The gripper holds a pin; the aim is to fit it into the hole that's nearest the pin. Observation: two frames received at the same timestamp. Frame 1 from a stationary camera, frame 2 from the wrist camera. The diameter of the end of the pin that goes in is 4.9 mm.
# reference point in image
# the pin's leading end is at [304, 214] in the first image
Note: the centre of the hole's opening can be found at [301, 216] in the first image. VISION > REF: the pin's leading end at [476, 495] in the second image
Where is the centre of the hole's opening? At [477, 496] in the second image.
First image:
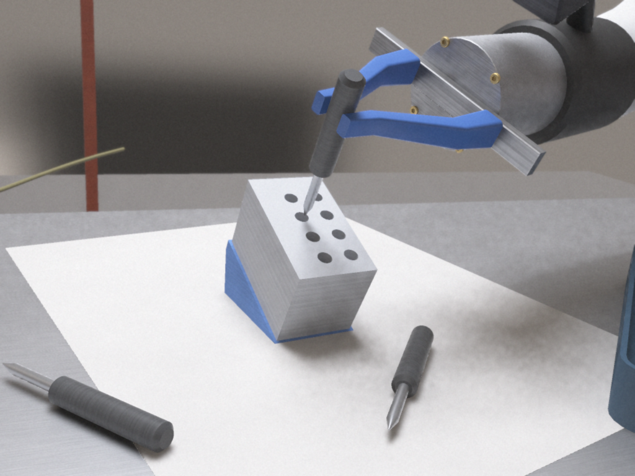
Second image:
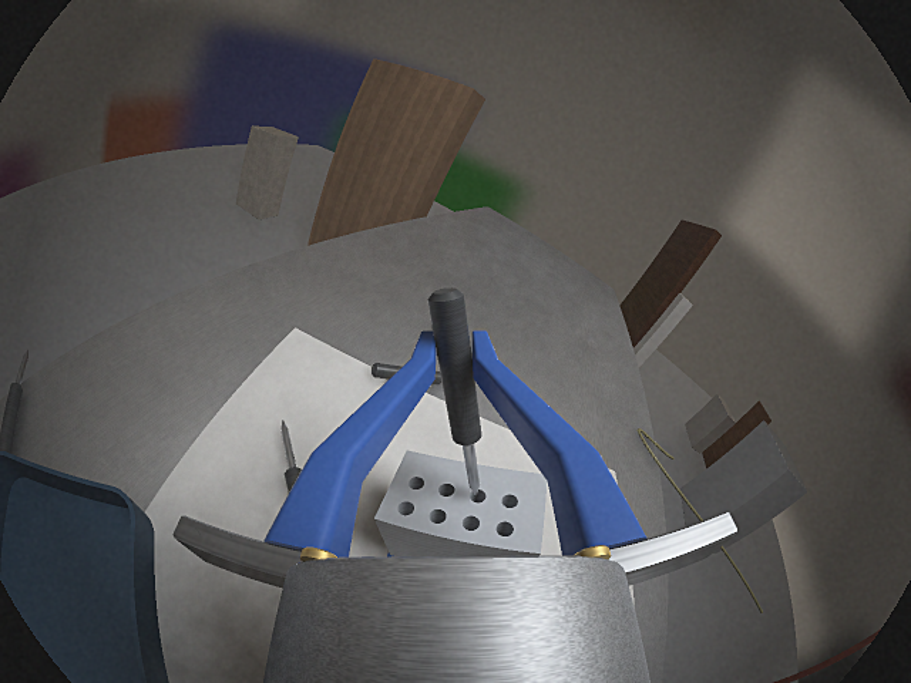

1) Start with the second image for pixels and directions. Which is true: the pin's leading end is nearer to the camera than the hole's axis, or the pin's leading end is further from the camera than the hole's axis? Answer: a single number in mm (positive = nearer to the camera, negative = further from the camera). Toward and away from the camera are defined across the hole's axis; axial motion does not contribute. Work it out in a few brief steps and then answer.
The second image: leading end at [476, 495], hole at [477, 496]
The first image: leading end at [304, 214], hole at [301, 216]
Let g be the gap along the axis, d the offset away from the second image's camera, and s the offset to the right in the second image
s ≈ -0.8 mm
In the second image it looks 0.3 mm out along the axis: 0.53 g + 0.85 d = 0.3
In the first image it looks 1.5 mm out along the axis: 0.79 g - 0.42 d + 0.46 s = 1.5
Solving: g = 1.9 mm, d = -0.8 mm
Answer: 0.8

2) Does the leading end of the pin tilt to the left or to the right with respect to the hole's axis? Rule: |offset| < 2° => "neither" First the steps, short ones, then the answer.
Leading end at [476, 495]
50 mm back along its center line: [462, 405]
If it were straight, that would be at [482, 418]
The difference has a component of 21.5 px to the left
At about 2.83 px/mm, that's 21.5 / 2.83 = 7.6 mm
Its back end leans asin(7.6 / 50) = 9° that way, so its leading end points to the right
Answer: Right

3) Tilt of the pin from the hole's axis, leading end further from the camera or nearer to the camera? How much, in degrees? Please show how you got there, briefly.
If it were straight, the pin would be seen about 32° from end-on
It's seen about 41° from end-on
Its back end leans 41 - 32 = 9° further from the camera, so its leading end points nearer to the camera
Answer: 9° nearer

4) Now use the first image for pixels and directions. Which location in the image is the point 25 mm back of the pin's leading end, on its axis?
[315, 183]

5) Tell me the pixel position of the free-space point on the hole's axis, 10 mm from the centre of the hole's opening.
[306, 202]

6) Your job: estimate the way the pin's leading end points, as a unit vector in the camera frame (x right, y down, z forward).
[-0.23, 0.59, 0.77]

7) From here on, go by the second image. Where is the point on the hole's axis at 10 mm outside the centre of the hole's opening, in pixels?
[479, 484]

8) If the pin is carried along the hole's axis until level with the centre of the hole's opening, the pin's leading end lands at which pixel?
[475, 497]

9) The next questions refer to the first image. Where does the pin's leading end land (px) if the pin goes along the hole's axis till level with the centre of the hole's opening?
[303, 217]
